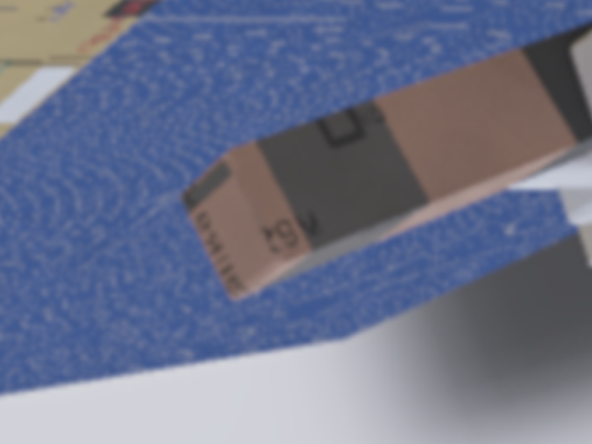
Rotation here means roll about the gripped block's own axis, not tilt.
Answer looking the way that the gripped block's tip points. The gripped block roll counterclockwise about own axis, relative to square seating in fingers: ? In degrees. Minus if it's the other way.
-1
